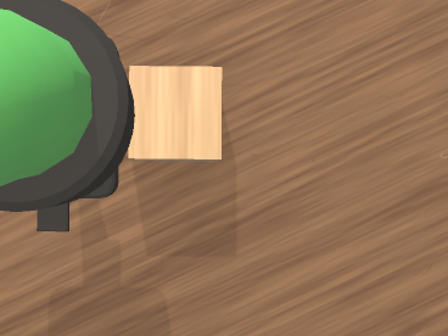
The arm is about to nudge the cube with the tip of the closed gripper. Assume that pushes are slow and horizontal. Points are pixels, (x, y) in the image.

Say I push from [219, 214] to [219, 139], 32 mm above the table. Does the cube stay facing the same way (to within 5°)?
No
